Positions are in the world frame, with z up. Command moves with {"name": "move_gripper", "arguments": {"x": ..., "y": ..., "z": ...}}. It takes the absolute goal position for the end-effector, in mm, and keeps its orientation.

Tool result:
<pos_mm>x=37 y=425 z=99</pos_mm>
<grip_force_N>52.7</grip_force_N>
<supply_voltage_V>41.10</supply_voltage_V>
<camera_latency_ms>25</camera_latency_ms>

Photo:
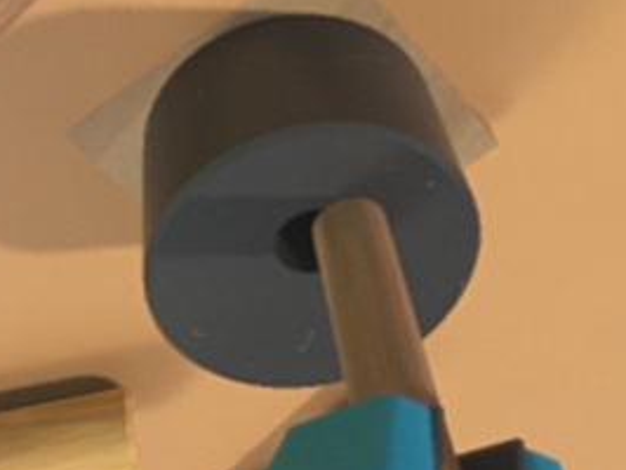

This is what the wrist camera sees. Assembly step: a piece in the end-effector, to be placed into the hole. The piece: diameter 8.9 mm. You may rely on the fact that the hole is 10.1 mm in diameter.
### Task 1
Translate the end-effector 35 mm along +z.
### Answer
{"name": "move_gripper", "arguments": {"x": 37, "y": 425, "z": 134}}
